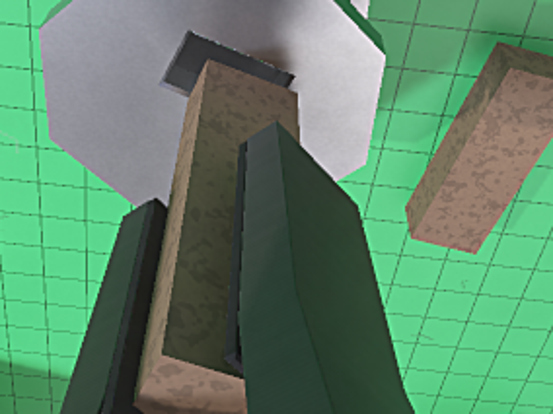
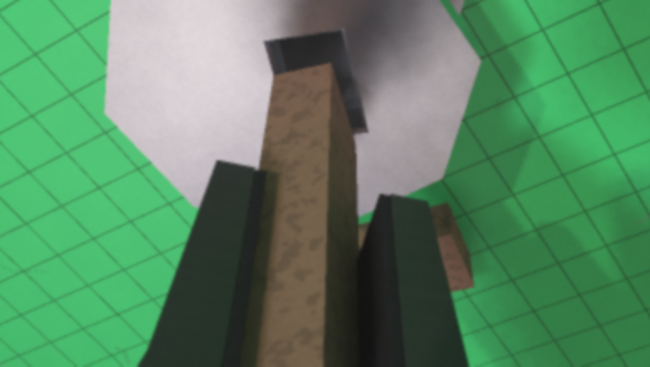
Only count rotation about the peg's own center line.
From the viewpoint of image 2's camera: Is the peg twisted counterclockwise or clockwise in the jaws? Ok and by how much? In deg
28° counterclockwise
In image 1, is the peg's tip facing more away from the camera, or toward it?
away
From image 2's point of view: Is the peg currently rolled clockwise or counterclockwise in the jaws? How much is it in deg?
28° counterclockwise
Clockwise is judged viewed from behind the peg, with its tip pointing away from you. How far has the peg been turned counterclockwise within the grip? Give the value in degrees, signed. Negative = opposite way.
28
